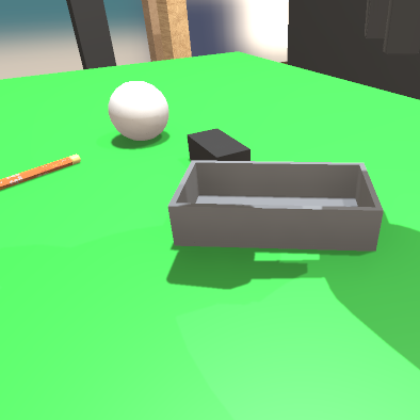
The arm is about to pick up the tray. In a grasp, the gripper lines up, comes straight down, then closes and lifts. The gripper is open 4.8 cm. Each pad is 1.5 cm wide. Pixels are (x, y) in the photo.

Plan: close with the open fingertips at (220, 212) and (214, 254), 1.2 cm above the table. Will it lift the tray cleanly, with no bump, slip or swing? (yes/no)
yes
